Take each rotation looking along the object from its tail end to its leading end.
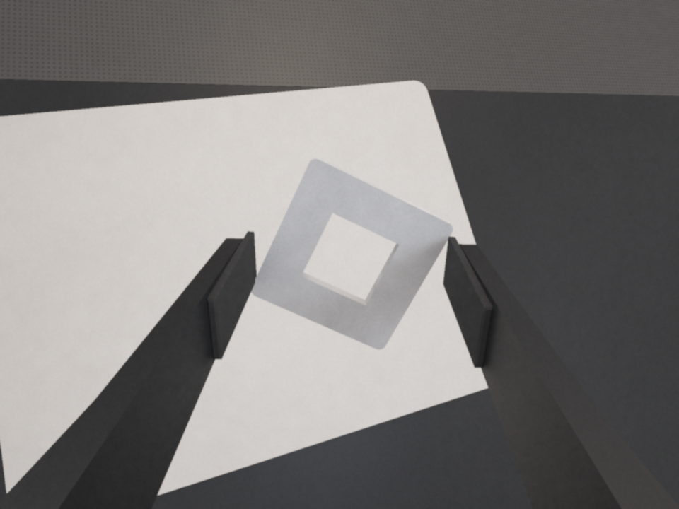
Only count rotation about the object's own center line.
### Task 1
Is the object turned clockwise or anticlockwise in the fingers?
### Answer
Clockwise

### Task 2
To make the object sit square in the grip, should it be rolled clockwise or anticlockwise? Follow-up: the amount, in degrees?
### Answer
25° anticlockwise
